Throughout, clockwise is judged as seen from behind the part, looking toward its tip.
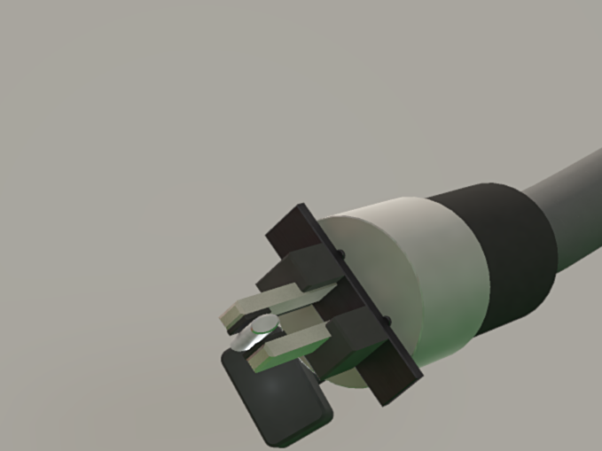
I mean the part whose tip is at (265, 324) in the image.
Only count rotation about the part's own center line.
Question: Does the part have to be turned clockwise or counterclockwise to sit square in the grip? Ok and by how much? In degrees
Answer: clockwise, 10 deg
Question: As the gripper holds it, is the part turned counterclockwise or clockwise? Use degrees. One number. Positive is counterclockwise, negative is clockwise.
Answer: 10
